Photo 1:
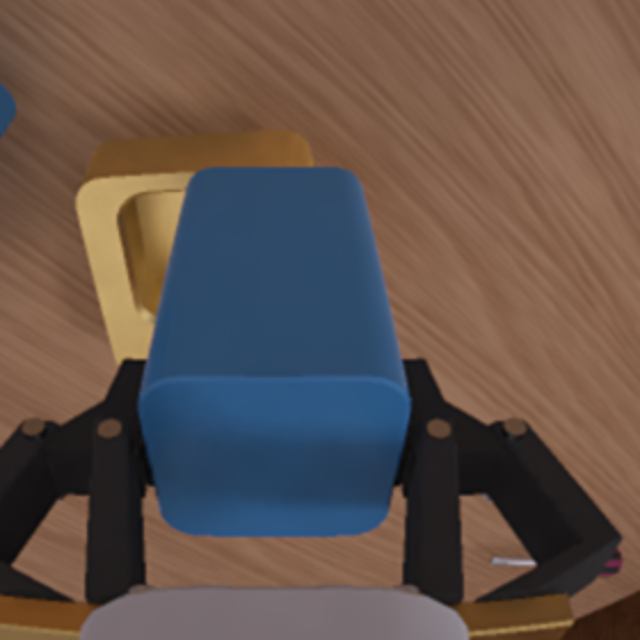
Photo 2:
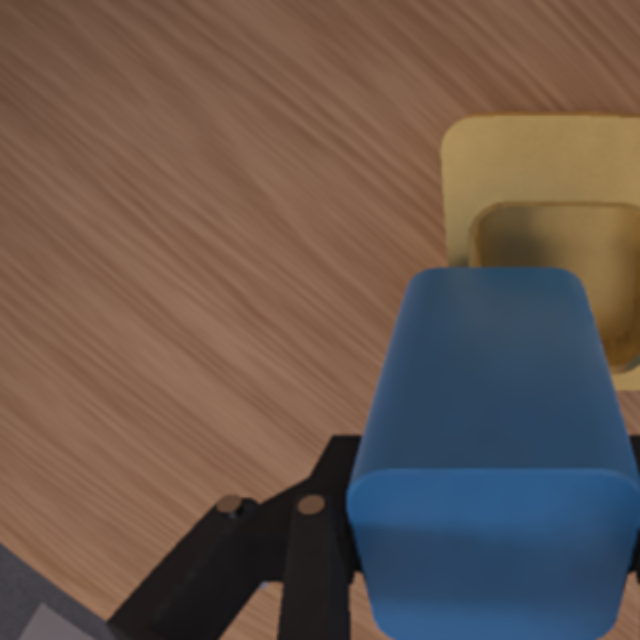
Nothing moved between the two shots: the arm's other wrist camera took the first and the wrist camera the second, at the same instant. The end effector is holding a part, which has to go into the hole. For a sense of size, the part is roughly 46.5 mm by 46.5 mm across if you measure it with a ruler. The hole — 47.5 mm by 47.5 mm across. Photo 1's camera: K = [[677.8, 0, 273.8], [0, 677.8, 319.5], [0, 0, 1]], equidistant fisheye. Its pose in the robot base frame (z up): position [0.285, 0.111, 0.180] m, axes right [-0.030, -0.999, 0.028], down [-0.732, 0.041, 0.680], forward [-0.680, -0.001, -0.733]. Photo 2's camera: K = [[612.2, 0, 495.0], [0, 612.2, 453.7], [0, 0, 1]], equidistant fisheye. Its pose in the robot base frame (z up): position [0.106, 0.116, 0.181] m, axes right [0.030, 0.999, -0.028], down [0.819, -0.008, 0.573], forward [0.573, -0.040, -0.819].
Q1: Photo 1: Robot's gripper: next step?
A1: Tilt the part's rear end 4.2° further from the camera, pivoting on its tip. Move the part 1.79 cm to the left and 1.36 cm further from the camera. Then push it straight in.
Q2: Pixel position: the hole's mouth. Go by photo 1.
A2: (210, 261)
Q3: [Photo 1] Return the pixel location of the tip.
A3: (274, 242)
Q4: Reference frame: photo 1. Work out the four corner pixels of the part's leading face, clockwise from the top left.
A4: (186, 168), (362, 168), (351, 308), (197, 308)
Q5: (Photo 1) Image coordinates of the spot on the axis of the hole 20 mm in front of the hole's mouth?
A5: (207, 307)
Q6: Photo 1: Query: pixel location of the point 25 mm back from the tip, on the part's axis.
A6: (274, 296)
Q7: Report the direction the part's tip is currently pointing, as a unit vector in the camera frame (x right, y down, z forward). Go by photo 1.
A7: [0.00, -0.62, 0.78]
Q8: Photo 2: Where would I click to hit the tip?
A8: (495, 346)
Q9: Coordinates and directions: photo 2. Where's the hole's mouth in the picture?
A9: (564, 292)
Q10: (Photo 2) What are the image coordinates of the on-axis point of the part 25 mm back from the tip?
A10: (495, 397)
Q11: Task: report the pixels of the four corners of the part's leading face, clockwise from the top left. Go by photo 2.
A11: (406, 269), (584, 269), (572, 414), (418, 414)
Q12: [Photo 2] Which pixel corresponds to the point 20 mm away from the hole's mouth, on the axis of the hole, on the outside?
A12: (569, 320)
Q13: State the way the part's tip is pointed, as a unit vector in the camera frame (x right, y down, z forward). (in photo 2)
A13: [0.00, -0.63, 0.77]
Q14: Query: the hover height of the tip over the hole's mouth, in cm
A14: 0.83 cm
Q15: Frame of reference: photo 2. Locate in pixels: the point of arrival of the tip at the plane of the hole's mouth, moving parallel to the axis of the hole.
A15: (496, 333)
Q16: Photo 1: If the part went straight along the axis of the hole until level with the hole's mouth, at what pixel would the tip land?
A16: (273, 224)
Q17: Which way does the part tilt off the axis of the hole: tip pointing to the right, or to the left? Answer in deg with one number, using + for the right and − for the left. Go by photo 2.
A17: -1.3
